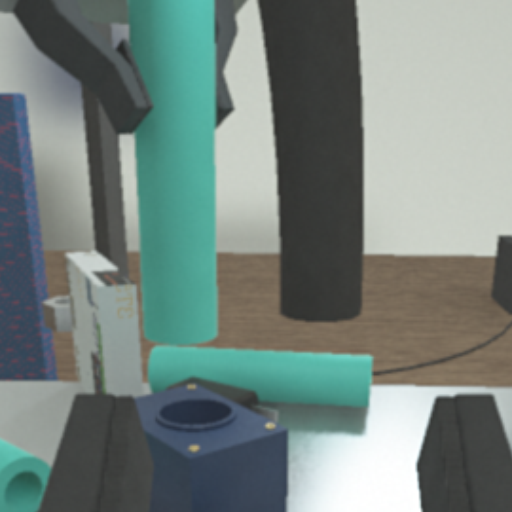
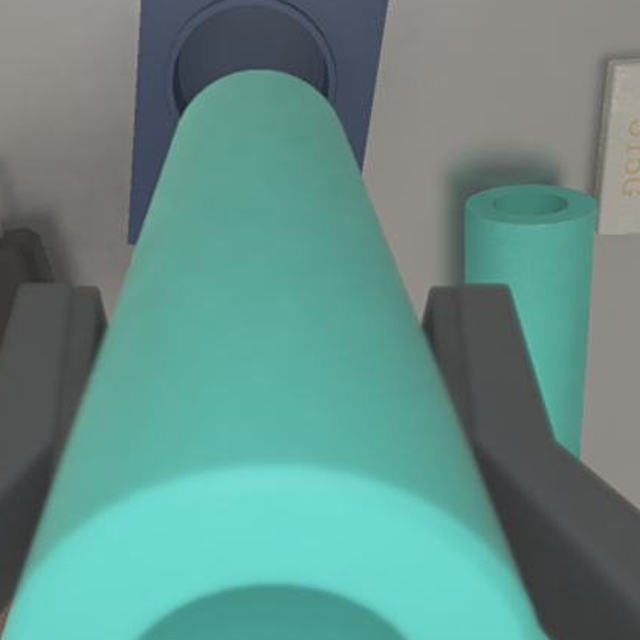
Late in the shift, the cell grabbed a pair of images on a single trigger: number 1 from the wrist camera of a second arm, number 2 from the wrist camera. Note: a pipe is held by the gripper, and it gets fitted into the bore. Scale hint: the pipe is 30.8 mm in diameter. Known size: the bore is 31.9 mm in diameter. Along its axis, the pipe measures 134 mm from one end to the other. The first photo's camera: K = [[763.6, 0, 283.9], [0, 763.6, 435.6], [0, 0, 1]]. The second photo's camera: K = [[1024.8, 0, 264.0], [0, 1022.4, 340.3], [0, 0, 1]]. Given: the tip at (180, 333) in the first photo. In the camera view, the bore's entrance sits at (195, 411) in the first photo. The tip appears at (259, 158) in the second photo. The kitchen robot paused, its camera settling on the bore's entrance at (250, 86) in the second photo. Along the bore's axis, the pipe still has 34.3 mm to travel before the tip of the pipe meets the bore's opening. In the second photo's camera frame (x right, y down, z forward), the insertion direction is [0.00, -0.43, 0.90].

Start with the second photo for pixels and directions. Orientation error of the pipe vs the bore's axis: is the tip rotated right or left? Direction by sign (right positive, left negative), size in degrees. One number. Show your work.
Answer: Tip at (259, 158)
50 mm back along its center line: (261, 246)
If it were straight, that would be at (258, 259)
The difference has a component of 2.9 px right
At about 7.61 px/mm, that's 2.9 / 7.61 = 0.4 mm
Its tail end leans asin(0.4 / 50) = 0° that way
=> 0
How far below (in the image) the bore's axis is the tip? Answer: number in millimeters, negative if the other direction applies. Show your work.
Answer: Tip at (259, 158), bore at (250, 86)
Gap along the axis ≈ 34.3 mm
Pushed straight in, it lands at (260, 114)
Its miss has a component of 28.7 px down in the image
Scale that way ≈ 4.89 px/mm
Offset = 28.7 / 4.89 = 5.9 mm
=> 5.9
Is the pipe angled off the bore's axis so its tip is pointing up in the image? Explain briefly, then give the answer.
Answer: Tip at (259, 158)
50 mm back along its center line: (261, 246)
If it were straight, that would be at (258, 259)
The difference has a component of 13.2 px up in the image
At about 7.14 px/mm, that's 13.2 / 7.14 = 1.8 mm
Its tail end leans asin(1.8 / 50) = 2° that way, so its tip points down in the image
=> No
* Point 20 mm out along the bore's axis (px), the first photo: (194, 368)
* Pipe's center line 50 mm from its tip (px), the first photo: (177, 212)
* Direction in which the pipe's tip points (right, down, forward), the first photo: [-0.03, 0.91, 0.42]
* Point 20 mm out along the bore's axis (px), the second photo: (249, 107)
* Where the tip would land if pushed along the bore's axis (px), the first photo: (184, 409)
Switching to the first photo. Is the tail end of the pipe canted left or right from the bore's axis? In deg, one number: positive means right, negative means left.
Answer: 1
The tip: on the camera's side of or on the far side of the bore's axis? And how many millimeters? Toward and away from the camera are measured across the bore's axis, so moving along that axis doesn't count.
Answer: Far side, 3.5 mm
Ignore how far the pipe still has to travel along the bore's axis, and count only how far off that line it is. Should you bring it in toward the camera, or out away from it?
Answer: In toward the camera
